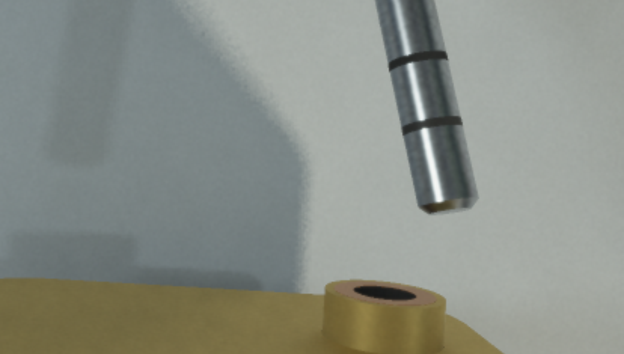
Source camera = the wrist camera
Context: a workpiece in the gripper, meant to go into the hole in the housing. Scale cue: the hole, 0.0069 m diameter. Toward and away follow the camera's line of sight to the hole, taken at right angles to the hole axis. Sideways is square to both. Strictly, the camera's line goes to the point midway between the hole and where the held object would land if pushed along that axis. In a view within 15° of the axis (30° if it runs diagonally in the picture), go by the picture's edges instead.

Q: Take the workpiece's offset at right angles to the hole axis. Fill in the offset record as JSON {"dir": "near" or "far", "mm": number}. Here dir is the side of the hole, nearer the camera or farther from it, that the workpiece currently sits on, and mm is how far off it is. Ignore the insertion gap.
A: {"dir": "near", "mm": 4}
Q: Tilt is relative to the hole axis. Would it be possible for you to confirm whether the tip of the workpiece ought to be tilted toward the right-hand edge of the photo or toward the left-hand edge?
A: It ought to be tilted toward the left-hand edge.
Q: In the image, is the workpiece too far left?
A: No
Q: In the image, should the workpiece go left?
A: Yes
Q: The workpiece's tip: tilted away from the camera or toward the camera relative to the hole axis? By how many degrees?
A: 14° toward
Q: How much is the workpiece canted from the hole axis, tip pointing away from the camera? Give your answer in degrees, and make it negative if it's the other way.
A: -14
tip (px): (450, 211)
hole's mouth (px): (384, 293)
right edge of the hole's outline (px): (416, 297)
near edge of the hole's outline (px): (383, 299)
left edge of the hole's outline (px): (353, 289)
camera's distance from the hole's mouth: 14.1 cm
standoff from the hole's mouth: 1.1 cm
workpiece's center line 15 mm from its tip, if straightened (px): (459, 75)
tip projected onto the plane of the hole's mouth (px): (443, 307)
